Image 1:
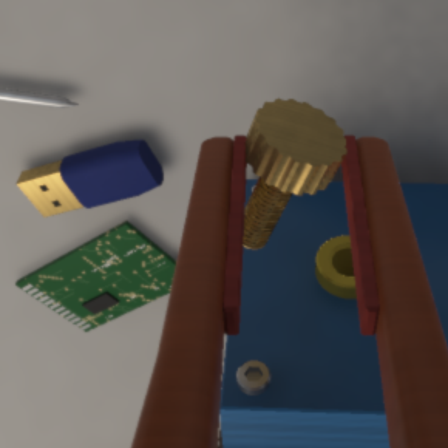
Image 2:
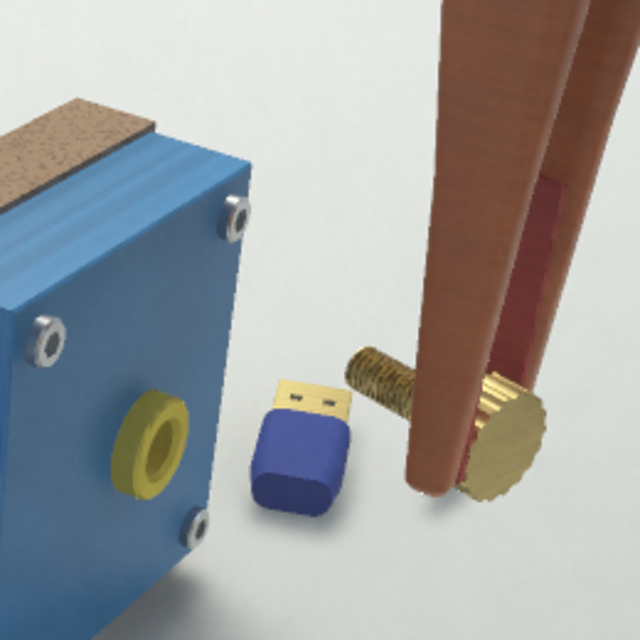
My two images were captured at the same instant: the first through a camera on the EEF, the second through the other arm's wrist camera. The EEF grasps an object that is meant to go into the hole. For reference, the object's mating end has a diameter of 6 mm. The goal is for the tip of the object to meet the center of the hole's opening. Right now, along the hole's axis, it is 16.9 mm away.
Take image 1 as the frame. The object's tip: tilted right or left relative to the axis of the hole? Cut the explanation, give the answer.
left
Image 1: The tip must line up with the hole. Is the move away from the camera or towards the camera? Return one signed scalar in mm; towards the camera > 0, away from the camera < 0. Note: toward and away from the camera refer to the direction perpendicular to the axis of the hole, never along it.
-10.7
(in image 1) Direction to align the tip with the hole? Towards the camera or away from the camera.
away
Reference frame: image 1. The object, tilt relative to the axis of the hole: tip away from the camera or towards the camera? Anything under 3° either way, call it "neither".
neither
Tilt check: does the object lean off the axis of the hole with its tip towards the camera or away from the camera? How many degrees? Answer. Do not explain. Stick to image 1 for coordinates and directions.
0°
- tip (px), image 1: [250, 236]
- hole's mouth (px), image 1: [350, 259]
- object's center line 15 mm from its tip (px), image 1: [280, 175]
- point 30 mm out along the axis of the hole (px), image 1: [364, 140]
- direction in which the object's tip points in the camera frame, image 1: [-0.33, 0.69, 0.64]
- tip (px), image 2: [360, 366]
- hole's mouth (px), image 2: [163, 450]
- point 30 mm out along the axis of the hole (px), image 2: [379, 531]
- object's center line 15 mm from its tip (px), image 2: [447, 415]
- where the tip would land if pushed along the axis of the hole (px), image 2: [242, 326]
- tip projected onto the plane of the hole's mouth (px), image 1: [252, 298]
